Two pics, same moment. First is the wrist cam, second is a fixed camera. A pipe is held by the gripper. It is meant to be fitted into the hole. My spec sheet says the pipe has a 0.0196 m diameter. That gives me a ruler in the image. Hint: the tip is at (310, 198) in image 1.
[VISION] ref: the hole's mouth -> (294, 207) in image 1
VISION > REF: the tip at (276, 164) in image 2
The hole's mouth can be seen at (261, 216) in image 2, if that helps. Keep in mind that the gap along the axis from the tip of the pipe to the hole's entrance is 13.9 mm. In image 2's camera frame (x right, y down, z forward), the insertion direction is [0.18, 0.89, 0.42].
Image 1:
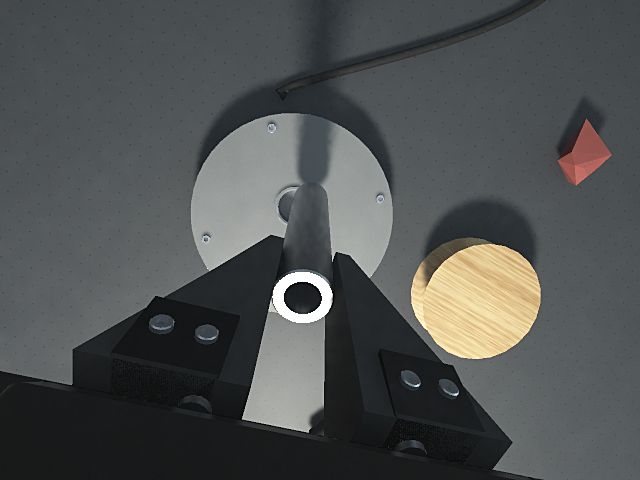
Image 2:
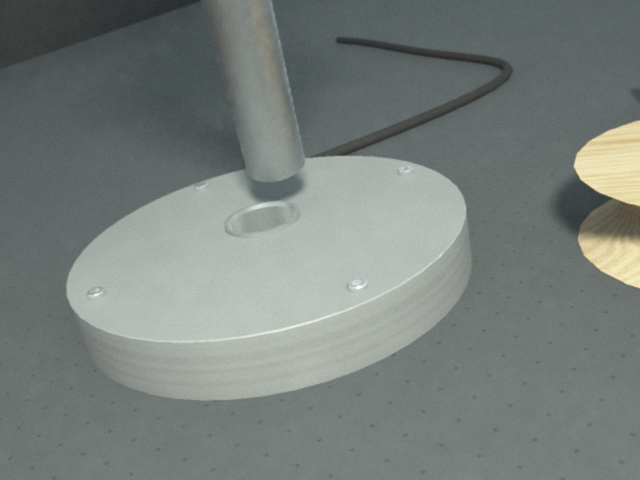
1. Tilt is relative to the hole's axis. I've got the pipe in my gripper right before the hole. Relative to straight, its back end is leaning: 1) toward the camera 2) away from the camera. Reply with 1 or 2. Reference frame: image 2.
1
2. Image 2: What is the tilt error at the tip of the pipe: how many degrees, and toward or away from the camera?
14° away from the camera
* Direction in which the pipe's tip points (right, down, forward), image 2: [0.17, 0.77, 0.62]
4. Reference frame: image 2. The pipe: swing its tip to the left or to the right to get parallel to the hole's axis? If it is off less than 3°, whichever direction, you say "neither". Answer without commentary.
neither
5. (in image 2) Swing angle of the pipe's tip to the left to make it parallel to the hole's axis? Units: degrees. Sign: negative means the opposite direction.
1
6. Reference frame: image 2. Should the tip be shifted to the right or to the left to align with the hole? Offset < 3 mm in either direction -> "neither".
Left
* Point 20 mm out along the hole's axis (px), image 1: (294, 210)
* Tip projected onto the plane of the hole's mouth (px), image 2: (284, 202)
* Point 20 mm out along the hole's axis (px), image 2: (248, 160)
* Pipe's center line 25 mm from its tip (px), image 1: (309, 213)
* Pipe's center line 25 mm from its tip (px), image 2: (259, 98)
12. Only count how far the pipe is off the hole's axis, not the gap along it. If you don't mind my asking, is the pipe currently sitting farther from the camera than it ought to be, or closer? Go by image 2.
farther
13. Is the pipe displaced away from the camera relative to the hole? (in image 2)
Yes
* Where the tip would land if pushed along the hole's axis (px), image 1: (310, 197)
